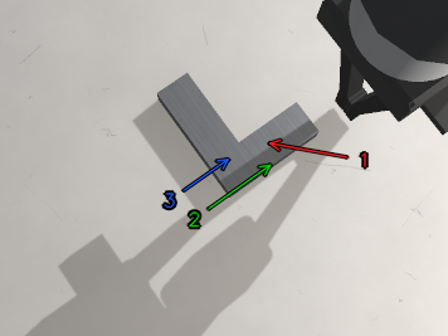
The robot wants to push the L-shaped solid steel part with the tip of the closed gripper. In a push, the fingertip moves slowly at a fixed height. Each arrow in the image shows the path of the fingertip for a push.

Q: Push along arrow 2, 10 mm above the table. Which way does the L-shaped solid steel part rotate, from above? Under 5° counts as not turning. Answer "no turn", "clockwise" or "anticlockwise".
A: anticlockwise
